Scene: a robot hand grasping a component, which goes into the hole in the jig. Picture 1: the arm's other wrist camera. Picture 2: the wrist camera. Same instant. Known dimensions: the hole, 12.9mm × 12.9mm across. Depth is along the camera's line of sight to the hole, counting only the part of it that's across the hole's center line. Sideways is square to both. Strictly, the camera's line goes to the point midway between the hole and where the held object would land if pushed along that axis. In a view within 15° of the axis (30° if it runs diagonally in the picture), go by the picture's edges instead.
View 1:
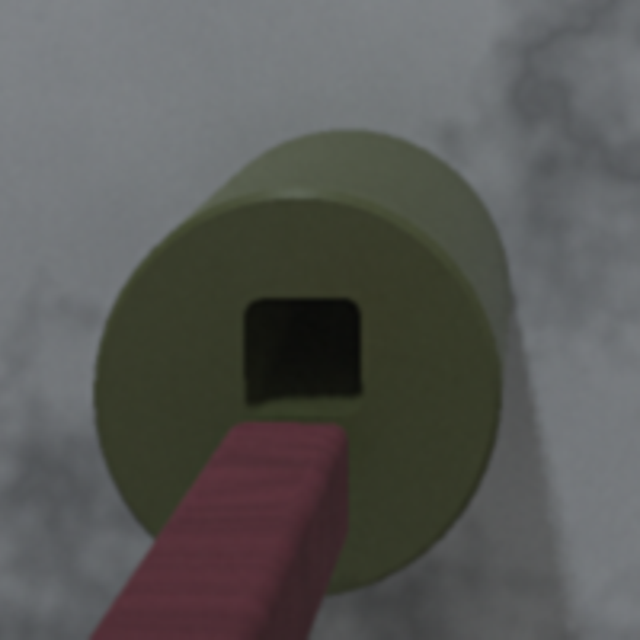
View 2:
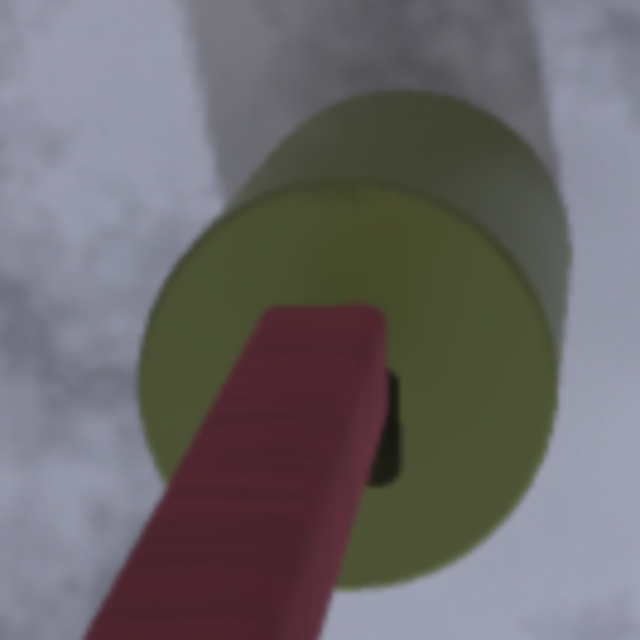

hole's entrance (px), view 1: (302, 356)
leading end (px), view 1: (287, 485)
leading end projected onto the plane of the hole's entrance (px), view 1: (301, 451)
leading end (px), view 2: (322, 367)
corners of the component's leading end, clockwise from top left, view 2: (258, 305), (386, 304), (386, 428), (259, 430)
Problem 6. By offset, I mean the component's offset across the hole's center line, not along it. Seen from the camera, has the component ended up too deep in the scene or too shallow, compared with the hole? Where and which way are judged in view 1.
Too deep
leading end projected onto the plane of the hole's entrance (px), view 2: (340, 331)
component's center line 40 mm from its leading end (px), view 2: (235, 578)
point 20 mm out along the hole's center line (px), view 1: (270, 417)
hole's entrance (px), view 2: (339, 426)
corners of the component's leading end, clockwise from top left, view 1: (226, 422), (348, 423), (348, 548), (225, 547)
